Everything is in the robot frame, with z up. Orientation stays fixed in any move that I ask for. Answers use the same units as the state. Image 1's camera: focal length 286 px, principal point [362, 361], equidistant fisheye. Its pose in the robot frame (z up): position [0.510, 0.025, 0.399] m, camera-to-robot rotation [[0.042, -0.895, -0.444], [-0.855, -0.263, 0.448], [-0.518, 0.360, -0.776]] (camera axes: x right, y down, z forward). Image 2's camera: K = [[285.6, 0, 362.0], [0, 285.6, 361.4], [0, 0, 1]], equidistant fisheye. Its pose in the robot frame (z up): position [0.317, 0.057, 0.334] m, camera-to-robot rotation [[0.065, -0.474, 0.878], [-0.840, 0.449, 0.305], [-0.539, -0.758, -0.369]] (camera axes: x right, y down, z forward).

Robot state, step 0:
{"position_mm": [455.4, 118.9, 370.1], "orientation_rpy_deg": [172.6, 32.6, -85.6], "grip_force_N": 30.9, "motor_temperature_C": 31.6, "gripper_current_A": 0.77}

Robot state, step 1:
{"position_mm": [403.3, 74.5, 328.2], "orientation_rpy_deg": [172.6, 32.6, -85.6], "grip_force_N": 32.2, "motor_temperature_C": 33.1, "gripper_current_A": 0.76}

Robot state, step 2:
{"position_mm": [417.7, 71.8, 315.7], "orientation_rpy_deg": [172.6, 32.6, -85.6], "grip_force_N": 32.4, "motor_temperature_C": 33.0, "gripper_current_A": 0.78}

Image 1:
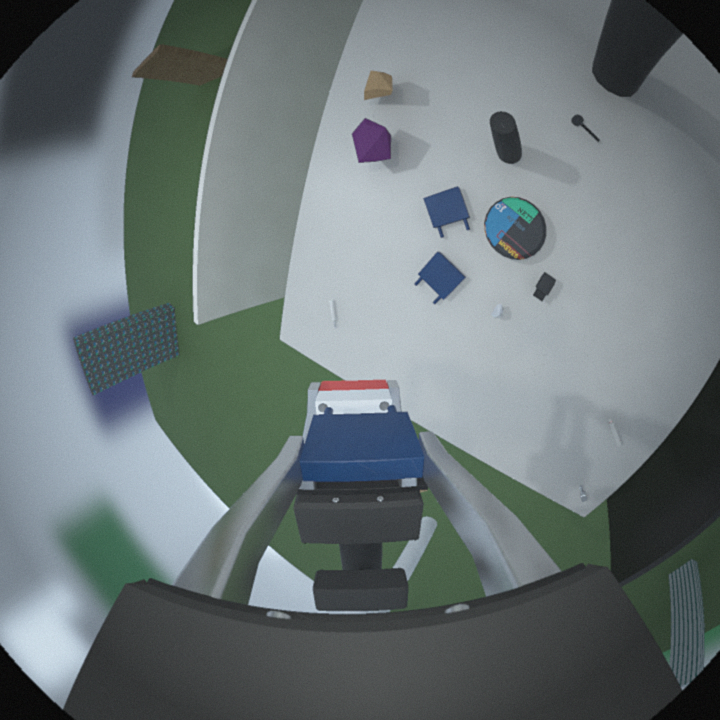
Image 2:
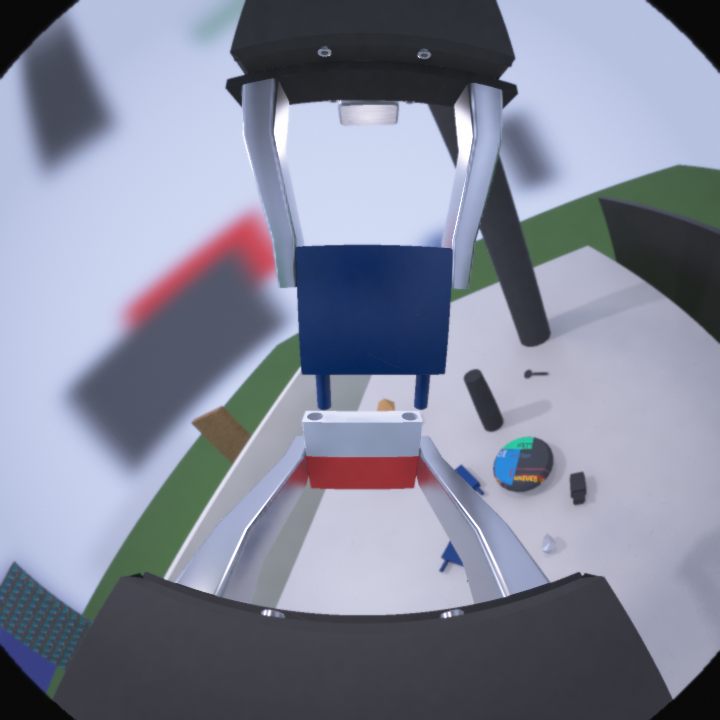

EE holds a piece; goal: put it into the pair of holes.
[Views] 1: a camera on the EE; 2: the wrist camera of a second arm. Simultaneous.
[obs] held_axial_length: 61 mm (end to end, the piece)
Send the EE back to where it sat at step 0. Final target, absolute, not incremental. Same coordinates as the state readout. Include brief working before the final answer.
Now at [417.7, 71.8, 315.7]
Move by [37.7, 47.1, 54.4]
x: 417.7 + 37.7 = 455.4
y: 71.8 + 47.1 = 118.9
z: 315.7 + 54.4 = 370.1
Answer: [455.4, 118.9, 370.1]

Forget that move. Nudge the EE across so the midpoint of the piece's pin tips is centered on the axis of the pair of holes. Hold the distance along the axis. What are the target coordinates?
[417.3, 75.2, 317.9]

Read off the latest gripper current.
0.78 A

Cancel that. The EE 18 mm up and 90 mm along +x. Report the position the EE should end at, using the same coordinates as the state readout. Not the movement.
[507.7, 71.8, 333.7]
